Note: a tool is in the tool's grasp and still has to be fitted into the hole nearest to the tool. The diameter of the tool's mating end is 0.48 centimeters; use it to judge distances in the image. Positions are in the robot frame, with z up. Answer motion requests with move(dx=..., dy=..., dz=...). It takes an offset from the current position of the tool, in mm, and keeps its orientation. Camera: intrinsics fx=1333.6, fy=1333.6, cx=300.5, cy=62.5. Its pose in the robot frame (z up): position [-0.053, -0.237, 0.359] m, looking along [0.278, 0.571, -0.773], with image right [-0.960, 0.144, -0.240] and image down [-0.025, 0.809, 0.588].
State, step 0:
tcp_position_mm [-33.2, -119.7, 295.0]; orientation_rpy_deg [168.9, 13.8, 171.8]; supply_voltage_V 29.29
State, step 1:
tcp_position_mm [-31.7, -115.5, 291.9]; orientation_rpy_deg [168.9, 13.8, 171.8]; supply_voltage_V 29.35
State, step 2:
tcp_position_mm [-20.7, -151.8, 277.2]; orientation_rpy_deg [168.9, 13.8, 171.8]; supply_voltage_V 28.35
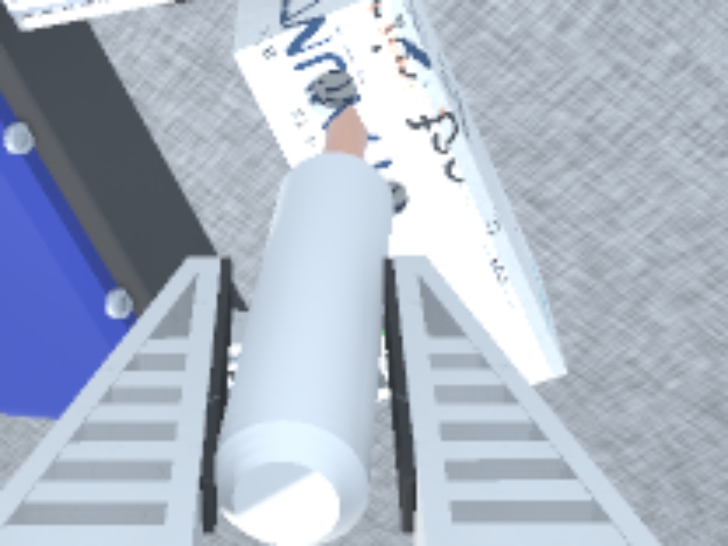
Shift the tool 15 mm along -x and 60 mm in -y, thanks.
move(dx=-15.0, dy=-60.0, dz=0.0)
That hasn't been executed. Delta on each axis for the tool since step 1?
[11.0, -36.3, -14.7]
